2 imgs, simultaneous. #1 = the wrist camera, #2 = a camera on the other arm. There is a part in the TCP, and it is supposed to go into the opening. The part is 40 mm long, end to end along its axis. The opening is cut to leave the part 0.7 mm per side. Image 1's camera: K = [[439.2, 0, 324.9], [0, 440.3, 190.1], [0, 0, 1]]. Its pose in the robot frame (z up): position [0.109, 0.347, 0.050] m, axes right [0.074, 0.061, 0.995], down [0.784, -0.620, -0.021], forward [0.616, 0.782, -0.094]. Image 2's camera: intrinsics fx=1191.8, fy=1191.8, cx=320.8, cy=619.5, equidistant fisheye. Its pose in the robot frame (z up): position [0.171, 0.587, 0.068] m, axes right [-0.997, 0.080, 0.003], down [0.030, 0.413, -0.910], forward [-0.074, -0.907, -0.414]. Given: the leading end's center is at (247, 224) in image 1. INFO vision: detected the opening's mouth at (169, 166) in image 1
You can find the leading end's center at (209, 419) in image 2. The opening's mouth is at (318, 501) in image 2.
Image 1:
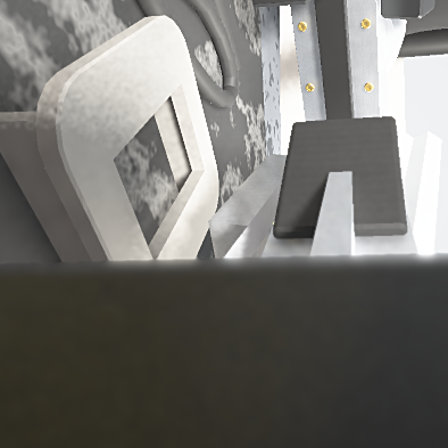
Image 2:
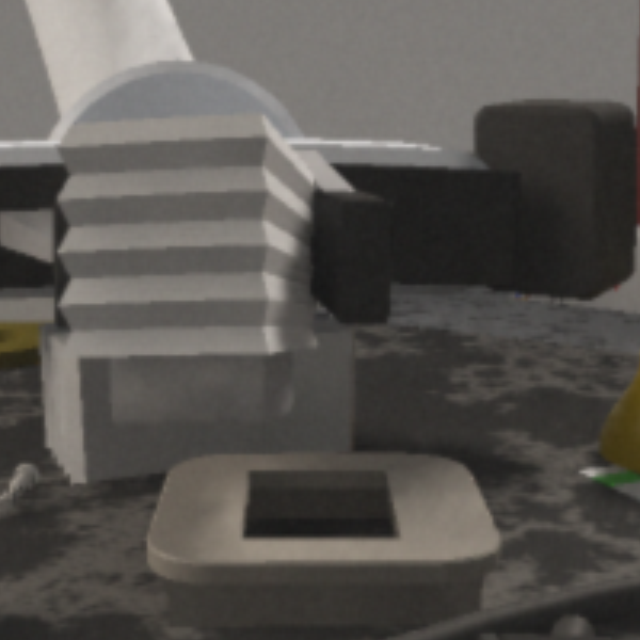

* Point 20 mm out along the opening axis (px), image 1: (266, 163)
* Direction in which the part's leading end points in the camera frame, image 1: [-0.97, -0.09, 0.24]
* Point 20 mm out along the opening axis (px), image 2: (319, 371)
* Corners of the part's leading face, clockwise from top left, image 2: (117, 429), (165, 413), (289, 412), (261, 427)
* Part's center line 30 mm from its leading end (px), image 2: (206, 215)
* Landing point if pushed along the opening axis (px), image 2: (211, 503)
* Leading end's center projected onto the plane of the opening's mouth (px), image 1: (190, 225)
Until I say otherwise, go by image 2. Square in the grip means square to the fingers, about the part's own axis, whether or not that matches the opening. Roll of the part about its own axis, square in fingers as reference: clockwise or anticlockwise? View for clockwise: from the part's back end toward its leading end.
Clockwise
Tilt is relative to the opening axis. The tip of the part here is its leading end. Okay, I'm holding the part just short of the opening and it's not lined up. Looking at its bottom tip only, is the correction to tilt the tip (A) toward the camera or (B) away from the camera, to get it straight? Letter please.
B
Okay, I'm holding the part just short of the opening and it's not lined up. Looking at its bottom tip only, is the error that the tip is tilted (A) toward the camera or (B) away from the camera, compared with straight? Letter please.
A
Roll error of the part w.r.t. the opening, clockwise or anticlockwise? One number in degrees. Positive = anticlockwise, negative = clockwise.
-7
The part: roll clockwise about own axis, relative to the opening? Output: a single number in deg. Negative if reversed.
7
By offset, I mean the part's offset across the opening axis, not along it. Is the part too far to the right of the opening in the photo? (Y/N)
N
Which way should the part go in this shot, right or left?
It should go right.
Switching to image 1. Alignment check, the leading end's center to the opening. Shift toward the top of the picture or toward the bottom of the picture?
Up
